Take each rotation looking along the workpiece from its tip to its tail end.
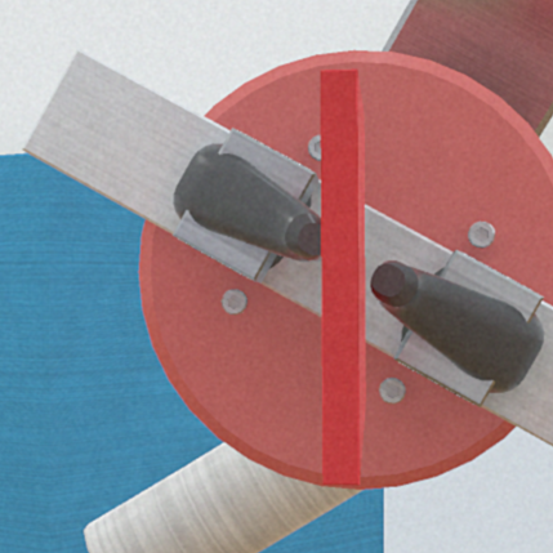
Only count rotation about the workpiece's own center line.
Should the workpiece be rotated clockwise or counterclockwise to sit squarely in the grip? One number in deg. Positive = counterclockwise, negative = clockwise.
-29
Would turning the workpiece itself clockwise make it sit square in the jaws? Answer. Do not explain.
yes
